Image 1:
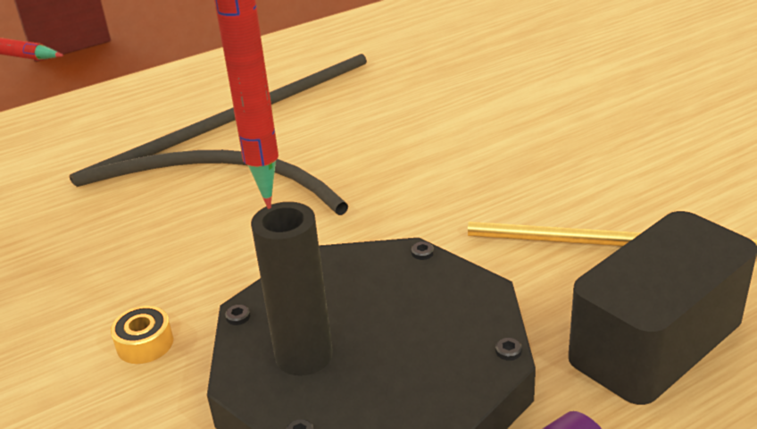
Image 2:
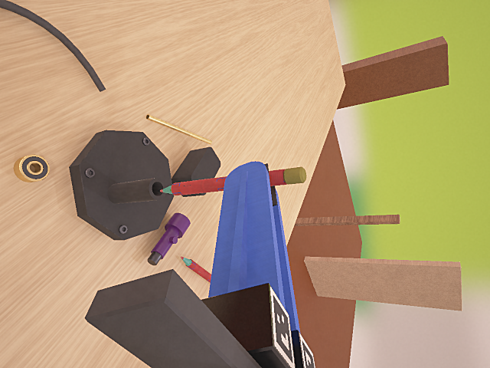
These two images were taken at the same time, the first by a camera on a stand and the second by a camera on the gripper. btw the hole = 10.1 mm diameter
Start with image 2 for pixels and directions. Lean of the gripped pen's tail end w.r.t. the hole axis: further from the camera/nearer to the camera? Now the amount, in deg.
0°
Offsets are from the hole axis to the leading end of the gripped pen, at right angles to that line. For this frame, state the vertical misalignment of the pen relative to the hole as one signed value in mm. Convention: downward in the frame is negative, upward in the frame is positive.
-1.7 mm
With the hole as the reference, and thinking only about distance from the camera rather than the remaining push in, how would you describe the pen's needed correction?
Further from the camera
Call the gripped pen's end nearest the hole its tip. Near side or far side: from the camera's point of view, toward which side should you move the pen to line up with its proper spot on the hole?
Far side
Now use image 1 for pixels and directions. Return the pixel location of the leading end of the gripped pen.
[269, 207]
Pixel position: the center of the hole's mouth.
[283, 219]
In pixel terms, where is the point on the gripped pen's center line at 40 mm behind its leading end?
[243, 49]
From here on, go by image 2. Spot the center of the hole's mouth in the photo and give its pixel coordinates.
[157, 188]
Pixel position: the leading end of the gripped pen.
[160, 191]
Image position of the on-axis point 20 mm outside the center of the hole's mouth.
[179, 186]
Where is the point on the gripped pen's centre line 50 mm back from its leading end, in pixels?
[221, 184]
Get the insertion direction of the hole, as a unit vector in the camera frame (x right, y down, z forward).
[-0.86, 0.09, 0.51]
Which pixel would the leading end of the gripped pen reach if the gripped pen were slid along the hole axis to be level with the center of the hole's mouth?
[155, 191]
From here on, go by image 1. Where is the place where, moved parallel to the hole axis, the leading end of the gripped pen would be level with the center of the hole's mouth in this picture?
[271, 224]
